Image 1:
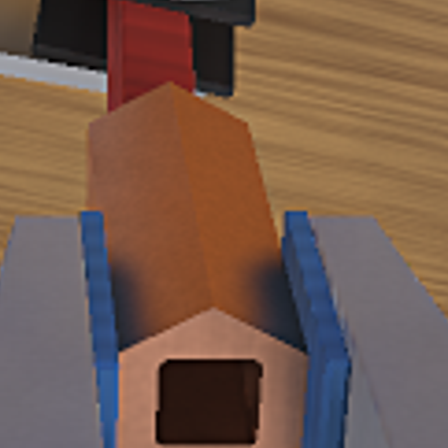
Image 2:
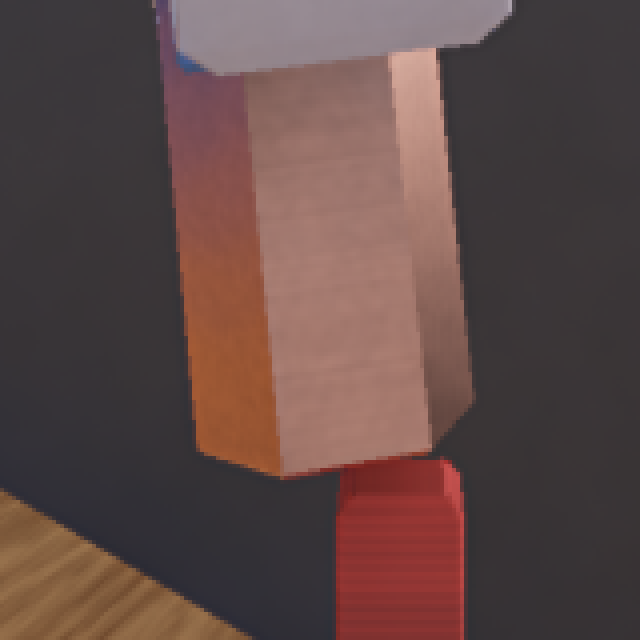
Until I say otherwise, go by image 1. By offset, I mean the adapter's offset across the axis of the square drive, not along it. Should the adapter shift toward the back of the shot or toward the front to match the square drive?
Toward the back
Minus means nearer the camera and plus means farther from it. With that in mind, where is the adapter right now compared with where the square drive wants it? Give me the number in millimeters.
-3.0 mm
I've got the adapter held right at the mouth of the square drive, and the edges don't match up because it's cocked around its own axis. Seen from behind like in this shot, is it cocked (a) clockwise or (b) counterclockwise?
b
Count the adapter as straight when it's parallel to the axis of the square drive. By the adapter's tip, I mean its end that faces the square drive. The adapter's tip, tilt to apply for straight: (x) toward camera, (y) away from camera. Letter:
x
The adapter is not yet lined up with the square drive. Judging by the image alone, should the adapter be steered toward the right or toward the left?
Toward the left
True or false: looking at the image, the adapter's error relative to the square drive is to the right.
True
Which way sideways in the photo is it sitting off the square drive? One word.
right
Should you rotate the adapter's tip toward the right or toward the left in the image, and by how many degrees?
Toward the right, 3°
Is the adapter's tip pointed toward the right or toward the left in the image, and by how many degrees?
Toward the left, 3°
